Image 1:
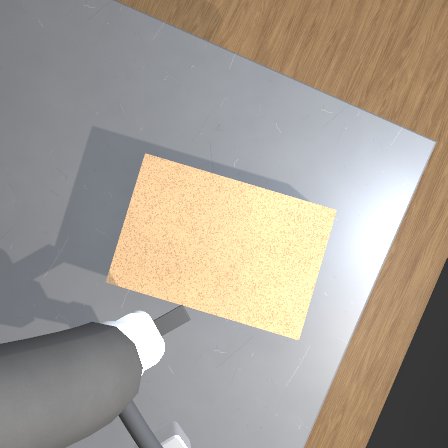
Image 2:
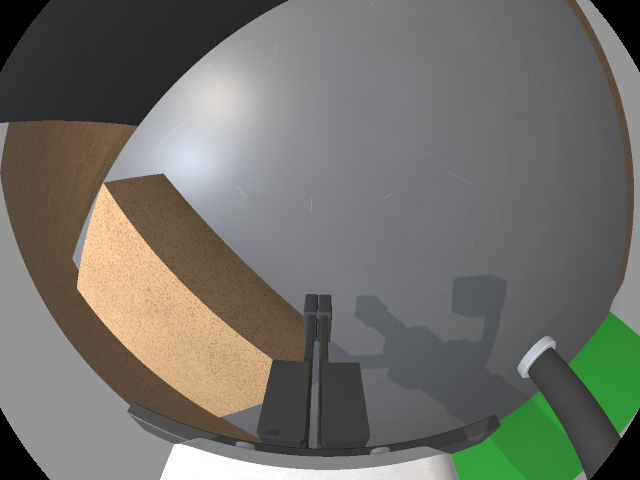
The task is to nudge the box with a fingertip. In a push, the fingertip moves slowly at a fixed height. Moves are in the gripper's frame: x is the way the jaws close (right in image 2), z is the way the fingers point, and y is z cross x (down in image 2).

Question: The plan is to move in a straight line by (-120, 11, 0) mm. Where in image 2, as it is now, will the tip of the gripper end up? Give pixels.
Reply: (155, 302)

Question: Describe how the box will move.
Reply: It slides, and turns counterclockwise by about 15° (seen from above).

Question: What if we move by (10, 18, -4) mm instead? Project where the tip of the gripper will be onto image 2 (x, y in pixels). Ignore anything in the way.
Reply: (332, 336)

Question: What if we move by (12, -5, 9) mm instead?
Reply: (338, 293)

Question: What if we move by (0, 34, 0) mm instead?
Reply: (316, 348)

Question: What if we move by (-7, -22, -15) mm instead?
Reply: (303, 289)
